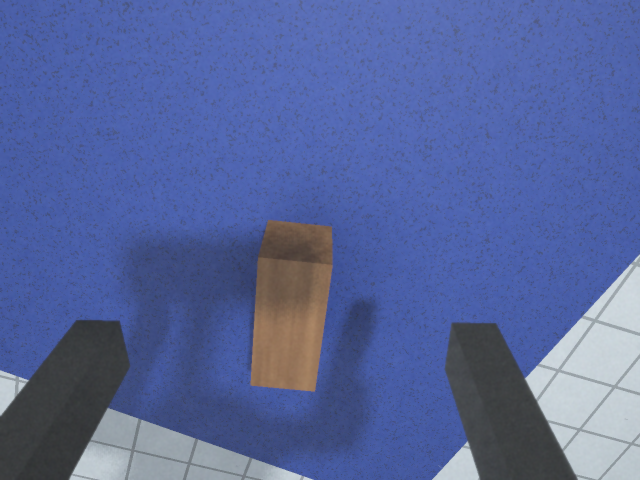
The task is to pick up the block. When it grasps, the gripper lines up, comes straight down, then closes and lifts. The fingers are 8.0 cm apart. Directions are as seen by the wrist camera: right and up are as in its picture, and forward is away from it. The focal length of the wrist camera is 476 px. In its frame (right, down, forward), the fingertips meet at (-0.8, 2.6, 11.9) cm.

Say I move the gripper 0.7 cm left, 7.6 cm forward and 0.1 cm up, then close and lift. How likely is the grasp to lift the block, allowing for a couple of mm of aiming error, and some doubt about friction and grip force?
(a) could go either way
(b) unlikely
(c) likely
a
